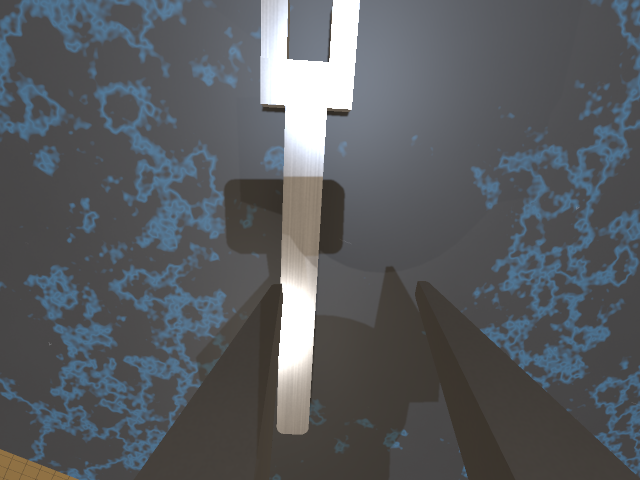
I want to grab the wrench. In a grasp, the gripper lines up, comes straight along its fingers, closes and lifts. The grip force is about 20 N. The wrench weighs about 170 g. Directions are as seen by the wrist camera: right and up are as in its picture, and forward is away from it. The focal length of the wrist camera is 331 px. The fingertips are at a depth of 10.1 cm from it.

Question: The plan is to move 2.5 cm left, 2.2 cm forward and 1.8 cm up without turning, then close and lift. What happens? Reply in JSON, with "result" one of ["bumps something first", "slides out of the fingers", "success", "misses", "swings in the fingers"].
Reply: {"result": "success"}

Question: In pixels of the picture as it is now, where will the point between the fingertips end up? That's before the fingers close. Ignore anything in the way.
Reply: [278, 231]
